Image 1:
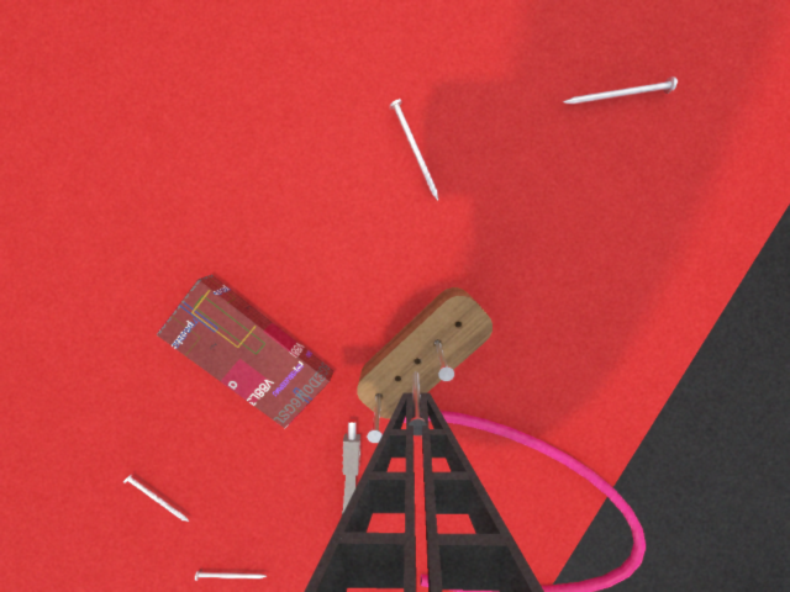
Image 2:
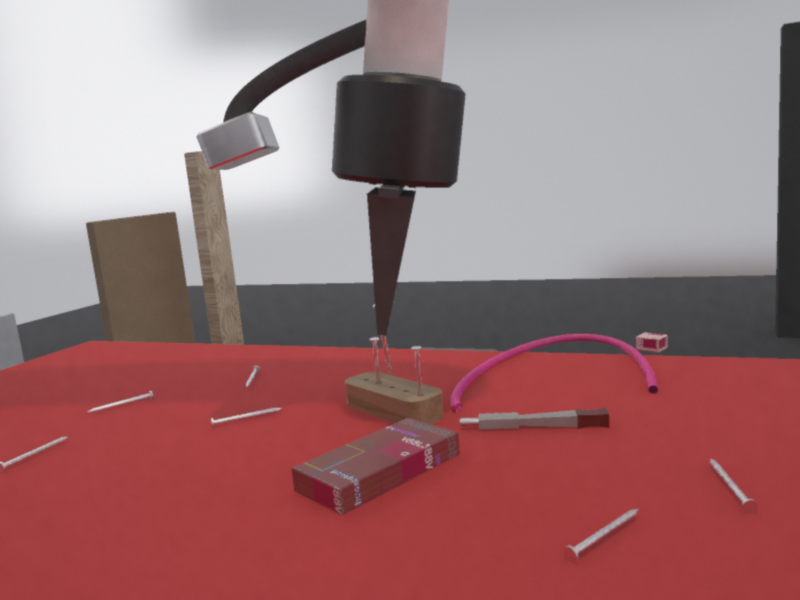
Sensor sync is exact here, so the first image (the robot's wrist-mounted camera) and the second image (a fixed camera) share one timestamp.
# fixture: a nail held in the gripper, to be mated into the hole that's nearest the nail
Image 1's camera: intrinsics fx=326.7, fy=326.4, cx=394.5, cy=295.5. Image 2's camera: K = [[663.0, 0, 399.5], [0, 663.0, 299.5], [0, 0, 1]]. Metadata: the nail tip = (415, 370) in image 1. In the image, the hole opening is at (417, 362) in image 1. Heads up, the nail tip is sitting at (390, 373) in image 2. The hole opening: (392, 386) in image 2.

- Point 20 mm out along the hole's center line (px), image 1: (419, 381)
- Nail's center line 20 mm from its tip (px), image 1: (416, 389)
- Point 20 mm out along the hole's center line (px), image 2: (389, 358)
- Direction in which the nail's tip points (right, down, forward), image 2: [0.17, 0.96, 0.21]
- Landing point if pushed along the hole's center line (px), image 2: (391, 387)
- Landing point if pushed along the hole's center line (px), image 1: (414, 361)
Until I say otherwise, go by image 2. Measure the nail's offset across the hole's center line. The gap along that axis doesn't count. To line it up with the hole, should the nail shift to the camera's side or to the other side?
the other side
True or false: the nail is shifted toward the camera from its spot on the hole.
True
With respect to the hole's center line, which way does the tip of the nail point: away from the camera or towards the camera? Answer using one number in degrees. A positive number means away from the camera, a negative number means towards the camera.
2
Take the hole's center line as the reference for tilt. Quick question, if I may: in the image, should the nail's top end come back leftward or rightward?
It should come back 5° rightward.
